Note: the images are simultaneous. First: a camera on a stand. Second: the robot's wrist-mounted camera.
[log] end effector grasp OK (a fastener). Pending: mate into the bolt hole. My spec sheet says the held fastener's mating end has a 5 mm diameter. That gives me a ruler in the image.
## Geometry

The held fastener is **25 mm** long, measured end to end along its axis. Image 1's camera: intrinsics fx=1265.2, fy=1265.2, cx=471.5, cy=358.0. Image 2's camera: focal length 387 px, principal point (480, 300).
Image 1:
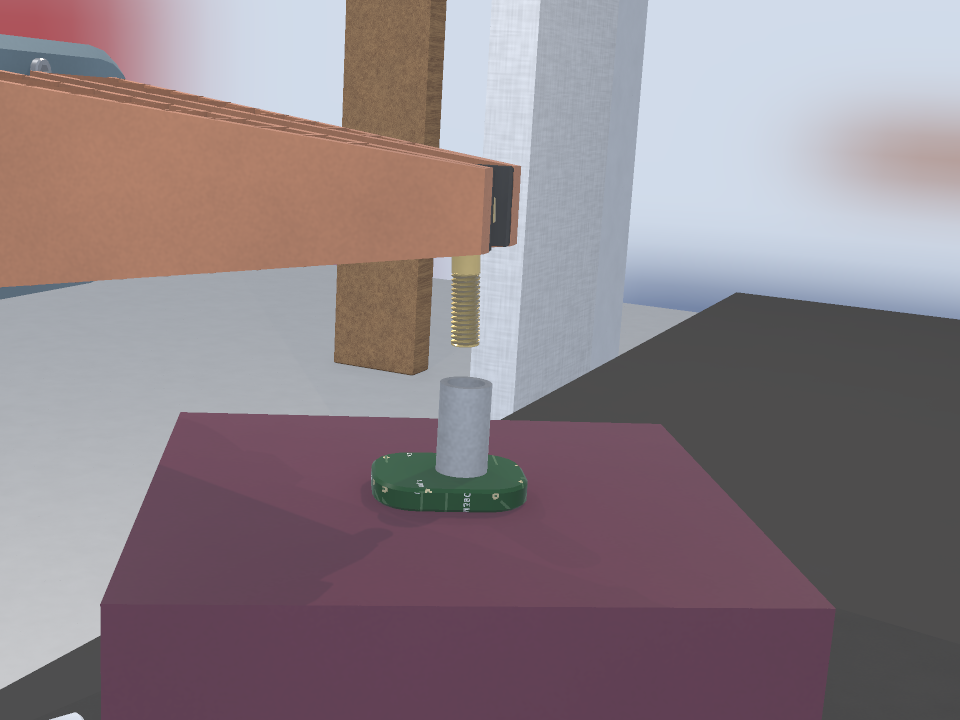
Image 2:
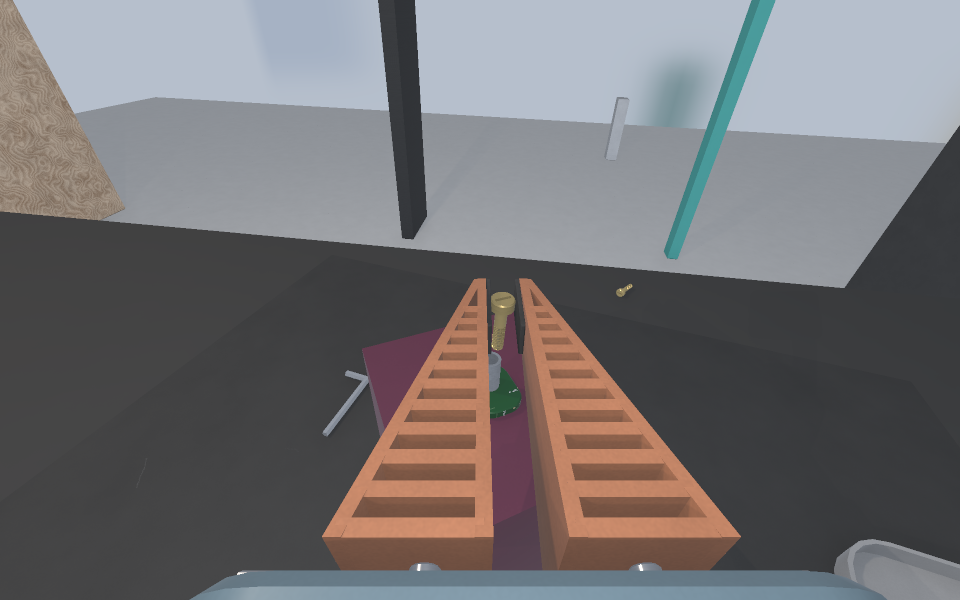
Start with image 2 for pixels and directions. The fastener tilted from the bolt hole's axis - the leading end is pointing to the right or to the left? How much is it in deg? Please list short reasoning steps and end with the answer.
Leading end at (497, 346)
20 mm back along its center line: (501, 309)
If it were straight, that would be at (500, 307)
The difference has a component of 1.9 px to the right
At about 2.63 px/mm, that's 1.9 / 2.63 = 0.7 mm
Its upper end leans asin(0.7 / 20) = 2° that way, so its leading end points to the left
Answer: left, 2°
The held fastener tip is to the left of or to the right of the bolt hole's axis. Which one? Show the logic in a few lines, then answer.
Leading end at (497, 346), bolt hole at (490, 358)
Gap along the axis ≈ 7.1 mm
Pushed straight in, it lands at (496, 358)
Its miss has a component of 5.5 px to the right
Scale that way ≈ 2.36 px/mm
Offset = 5.5 / 2.36 = 2.3 mm
Answer: right
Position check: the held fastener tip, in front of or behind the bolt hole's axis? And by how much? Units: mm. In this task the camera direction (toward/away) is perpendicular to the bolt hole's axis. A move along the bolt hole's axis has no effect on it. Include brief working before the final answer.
Image 2: leading end at (497, 346), bolt hole at (490, 358)
Image 1: leading end at (465, 344), bolt hole at (466, 382)
Let g be the gap along the axis, d the offset away from image 2's camera, and s the offset to the right in image 2
s ≈ 2.3 mm
In image 2 it looks 5.3 mm out along the axis: 0.71 g + 0.7 d - 0.01 s = 5.3
In image 1 it looks 6.4 mm out along the axis: 0.97 g - 0.09 d - 0.22 s = 6.4
Solving: g = 7.2 mm, d = 0.4 mm
Answer: behind, 0.4 mm
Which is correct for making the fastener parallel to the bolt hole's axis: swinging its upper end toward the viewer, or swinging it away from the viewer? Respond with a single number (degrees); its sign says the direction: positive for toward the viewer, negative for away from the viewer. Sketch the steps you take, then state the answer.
If it were straight, the fastener would be seen about 47° from end-on
It's seen about 45° from end-on
Its upper end leans 47 - 45 = 2° toward the viewer, so its leading end points away from the viewer
Answer: -2
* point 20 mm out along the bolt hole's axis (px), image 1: (473, 267)
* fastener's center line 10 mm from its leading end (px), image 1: (465, 286)
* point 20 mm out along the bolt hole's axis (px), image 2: (492, 322)
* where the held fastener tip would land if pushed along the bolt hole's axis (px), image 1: (462, 385)
